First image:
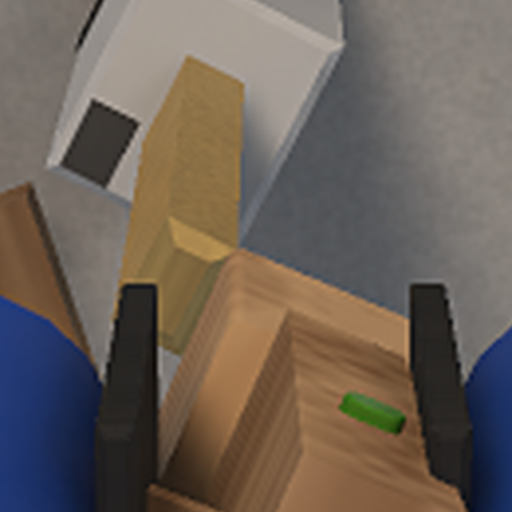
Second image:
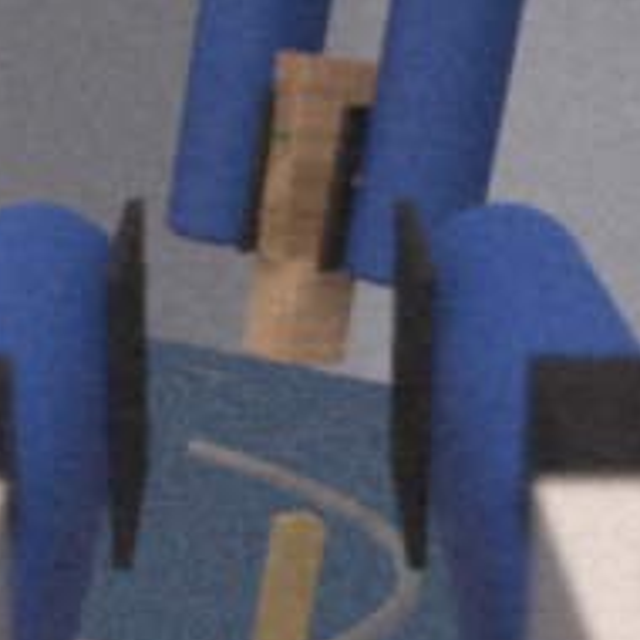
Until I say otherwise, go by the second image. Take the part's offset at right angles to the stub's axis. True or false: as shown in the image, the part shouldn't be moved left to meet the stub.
True
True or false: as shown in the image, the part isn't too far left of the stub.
False
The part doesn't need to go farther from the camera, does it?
No, it doesn't.
